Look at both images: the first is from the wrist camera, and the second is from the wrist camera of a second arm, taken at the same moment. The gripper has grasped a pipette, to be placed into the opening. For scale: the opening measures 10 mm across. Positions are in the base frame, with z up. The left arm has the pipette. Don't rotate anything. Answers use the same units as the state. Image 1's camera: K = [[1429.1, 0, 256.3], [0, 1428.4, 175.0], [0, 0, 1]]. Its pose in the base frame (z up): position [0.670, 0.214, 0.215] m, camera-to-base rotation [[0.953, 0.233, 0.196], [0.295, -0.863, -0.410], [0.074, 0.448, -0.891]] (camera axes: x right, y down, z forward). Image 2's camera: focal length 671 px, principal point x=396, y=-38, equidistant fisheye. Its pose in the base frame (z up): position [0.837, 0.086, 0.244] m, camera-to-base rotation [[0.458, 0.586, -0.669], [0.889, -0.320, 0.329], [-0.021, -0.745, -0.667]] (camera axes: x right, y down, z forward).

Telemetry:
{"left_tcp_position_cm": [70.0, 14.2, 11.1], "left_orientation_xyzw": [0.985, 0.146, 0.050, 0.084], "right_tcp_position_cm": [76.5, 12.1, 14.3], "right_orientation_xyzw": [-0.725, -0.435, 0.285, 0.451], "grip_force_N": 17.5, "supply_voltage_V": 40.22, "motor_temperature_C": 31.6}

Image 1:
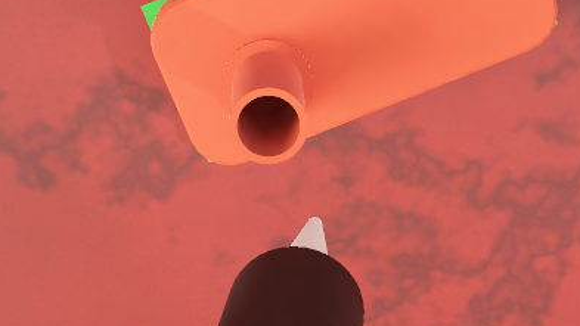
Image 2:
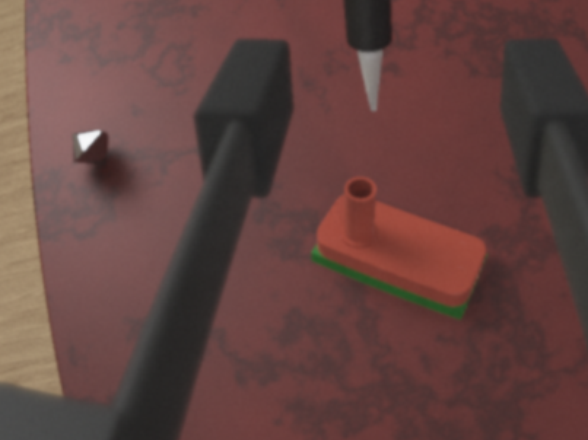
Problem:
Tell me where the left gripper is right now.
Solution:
[70.0, 14.2, 11.1]
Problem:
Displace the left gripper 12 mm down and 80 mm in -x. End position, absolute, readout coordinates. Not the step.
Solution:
[62.0, 14.2, 9.9]
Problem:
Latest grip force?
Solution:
17.5 N
